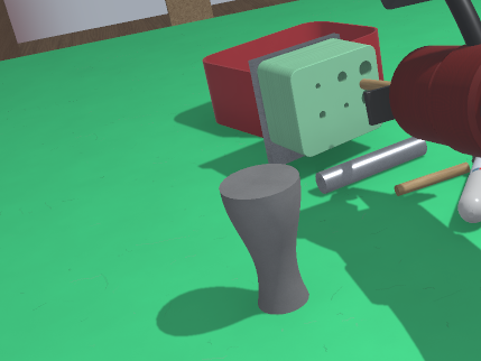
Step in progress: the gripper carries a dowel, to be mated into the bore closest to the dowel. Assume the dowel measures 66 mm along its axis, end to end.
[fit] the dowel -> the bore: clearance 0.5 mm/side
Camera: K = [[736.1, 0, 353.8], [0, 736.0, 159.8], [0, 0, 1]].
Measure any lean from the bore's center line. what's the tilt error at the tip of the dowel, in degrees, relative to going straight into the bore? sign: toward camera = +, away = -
-15°
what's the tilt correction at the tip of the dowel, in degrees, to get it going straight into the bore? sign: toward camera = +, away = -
+15°
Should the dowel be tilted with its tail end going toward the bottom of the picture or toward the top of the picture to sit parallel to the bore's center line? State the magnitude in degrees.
down, 3°
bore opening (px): (342, 77)
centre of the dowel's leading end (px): (364, 84)
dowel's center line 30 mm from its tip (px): (381, 86)
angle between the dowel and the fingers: 0°
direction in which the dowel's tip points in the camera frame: [-0.43, -0.14, 0.89]
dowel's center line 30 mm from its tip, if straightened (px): (388, 90)
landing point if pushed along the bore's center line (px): (342, 78)
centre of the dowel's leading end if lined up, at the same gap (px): (364, 82)
